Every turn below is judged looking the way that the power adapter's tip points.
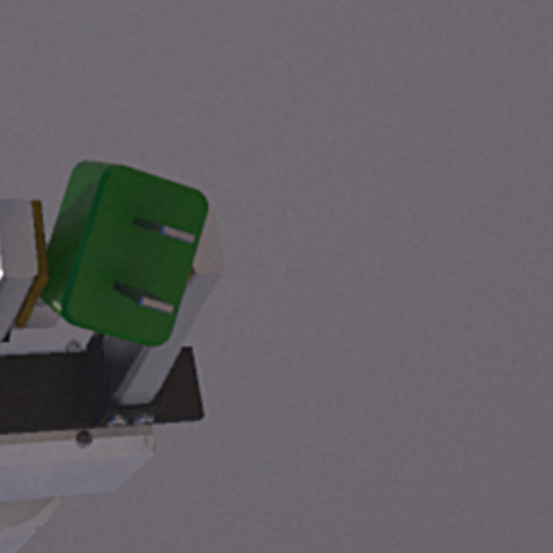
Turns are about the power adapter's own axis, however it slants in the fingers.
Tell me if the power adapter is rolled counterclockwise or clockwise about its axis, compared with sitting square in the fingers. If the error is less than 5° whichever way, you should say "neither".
counterclockwise
